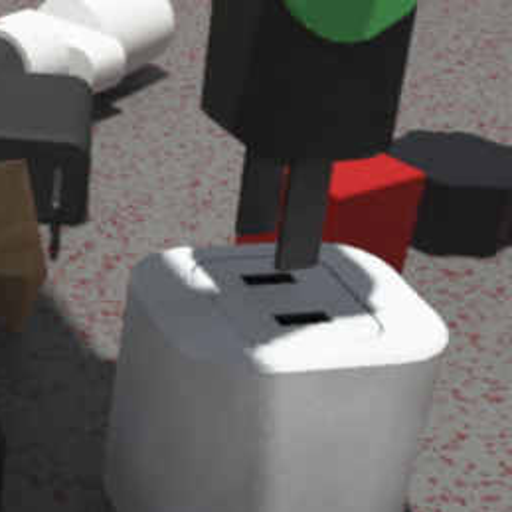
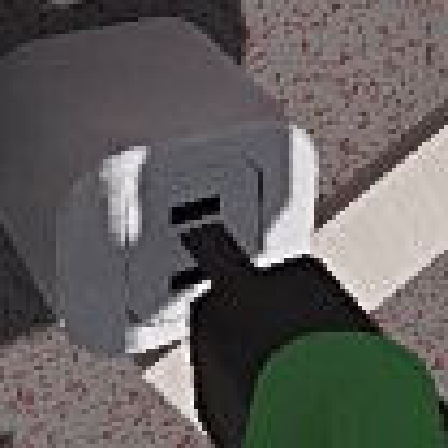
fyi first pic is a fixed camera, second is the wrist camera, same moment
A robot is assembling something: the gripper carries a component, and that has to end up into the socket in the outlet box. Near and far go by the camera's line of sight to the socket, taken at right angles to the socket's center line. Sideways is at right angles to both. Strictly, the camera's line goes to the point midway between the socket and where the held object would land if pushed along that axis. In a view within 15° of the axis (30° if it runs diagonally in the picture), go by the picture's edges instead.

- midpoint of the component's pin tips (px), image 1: (274, 250)
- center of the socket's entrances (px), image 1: (285, 298)
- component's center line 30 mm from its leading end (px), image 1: (303, 53)
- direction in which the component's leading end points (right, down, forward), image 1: [0.00, 0.84, 0.54]
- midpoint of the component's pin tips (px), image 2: (201, 263)
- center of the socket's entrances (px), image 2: (194, 244)
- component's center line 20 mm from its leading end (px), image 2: (261, 344)
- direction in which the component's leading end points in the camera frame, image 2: [-0.47, -0.49, 0.73]
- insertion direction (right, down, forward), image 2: [-0.49, -0.51, 0.71]
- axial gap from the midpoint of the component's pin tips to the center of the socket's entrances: 7.1 mm
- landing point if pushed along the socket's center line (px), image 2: (181, 237)
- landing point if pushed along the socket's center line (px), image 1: (266, 293)
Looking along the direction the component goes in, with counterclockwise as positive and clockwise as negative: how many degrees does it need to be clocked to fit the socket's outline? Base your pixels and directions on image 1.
-4°
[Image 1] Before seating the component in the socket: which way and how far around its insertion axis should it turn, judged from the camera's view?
clockwise 4°
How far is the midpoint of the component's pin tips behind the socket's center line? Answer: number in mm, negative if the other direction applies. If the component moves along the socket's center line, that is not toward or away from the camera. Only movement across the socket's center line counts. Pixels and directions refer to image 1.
0.8
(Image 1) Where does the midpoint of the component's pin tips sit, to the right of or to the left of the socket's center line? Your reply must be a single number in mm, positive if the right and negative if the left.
-2.9
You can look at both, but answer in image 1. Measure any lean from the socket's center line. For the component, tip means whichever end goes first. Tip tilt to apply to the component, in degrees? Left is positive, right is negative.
+2°
